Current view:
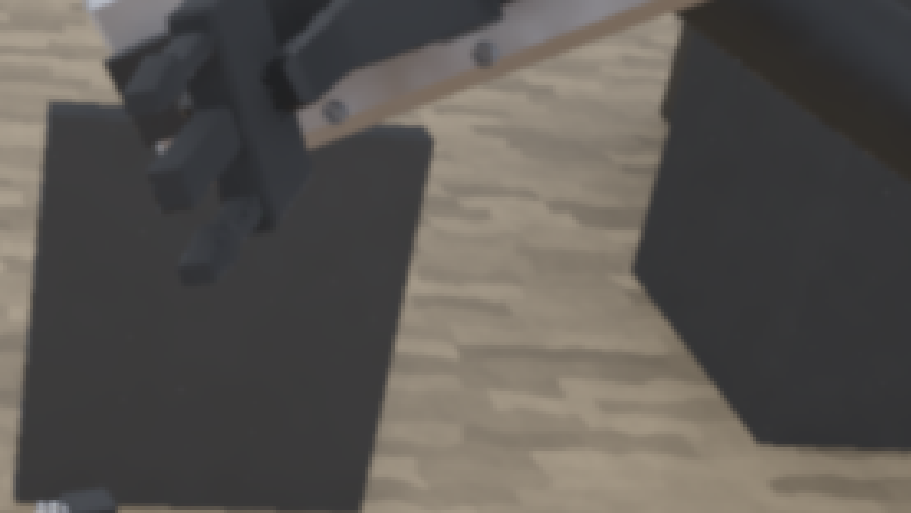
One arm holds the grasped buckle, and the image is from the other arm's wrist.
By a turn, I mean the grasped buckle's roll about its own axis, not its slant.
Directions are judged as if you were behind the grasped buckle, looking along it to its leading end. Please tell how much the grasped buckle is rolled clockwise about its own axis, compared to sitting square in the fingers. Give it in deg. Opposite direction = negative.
-13

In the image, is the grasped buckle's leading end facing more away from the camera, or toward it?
toward

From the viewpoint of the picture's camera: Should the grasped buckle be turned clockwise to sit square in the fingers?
no
